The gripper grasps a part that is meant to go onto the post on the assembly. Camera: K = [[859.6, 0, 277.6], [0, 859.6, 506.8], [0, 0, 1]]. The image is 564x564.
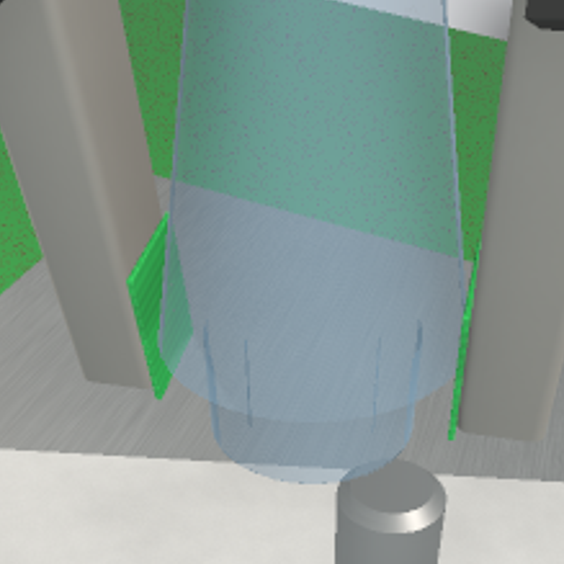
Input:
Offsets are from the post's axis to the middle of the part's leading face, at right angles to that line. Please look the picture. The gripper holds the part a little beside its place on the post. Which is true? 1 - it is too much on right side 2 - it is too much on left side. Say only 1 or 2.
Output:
2
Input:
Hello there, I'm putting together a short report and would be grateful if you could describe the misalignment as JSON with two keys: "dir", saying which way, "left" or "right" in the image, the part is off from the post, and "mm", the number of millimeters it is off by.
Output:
{"dir": "left", "mm": 9.4}
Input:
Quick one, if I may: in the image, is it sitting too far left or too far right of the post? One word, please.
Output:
left
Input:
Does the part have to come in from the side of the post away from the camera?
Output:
No
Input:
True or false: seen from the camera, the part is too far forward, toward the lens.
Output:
True
